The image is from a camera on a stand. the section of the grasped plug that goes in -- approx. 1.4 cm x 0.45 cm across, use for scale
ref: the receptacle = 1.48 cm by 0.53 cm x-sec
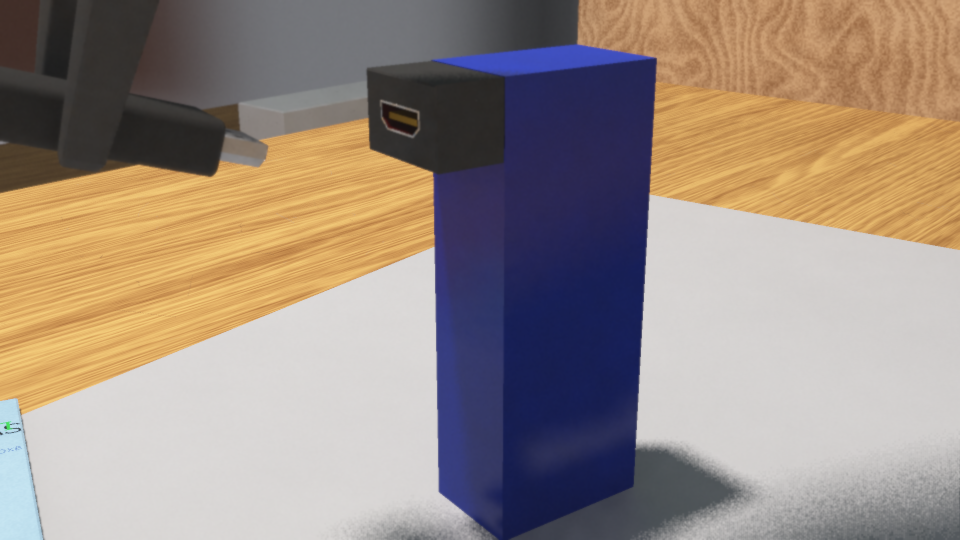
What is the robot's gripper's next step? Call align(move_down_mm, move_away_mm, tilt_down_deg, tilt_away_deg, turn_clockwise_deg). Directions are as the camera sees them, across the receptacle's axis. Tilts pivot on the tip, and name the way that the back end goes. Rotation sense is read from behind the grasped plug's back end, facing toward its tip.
align(-1.9, 11.9, 18, 0, 0)
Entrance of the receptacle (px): (399, 119)
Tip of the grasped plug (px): (253, 150)
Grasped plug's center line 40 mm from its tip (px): (19, 106)
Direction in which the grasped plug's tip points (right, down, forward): [0.82, 0.11, 0.56]
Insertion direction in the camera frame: [0.81, -0.20, 0.55]
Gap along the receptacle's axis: 38.6 mm
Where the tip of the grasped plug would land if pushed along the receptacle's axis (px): (430, 124)
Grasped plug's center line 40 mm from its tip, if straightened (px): (22, 184)
